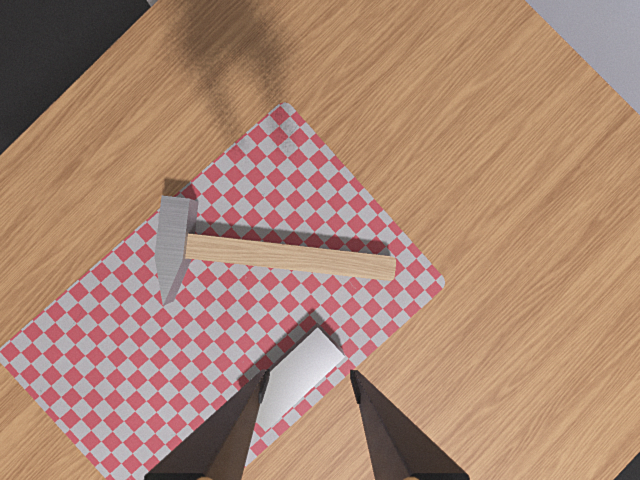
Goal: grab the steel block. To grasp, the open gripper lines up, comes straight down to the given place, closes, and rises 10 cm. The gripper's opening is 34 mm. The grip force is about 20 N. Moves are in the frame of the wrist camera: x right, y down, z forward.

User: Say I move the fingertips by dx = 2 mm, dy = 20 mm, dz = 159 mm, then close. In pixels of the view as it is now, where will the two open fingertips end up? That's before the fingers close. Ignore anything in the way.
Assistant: (297, 327) and (336, 327)

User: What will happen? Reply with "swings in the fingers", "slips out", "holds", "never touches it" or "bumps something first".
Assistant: slips out

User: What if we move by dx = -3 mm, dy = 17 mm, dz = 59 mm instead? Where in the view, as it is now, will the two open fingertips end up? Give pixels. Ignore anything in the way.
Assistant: (279, 365) and (336, 365)

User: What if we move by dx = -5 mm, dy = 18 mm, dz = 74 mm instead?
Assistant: (278, 358) and (332, 358)
